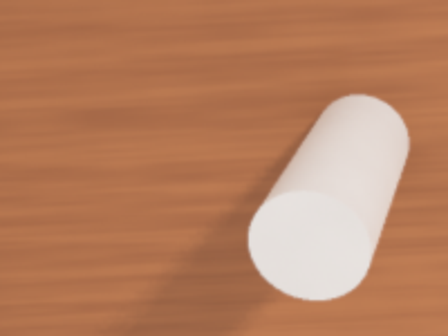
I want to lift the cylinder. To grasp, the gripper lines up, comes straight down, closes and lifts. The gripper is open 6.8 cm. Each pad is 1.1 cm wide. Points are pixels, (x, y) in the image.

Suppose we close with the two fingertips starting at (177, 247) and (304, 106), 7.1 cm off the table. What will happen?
The fingers miss it, and close on air.
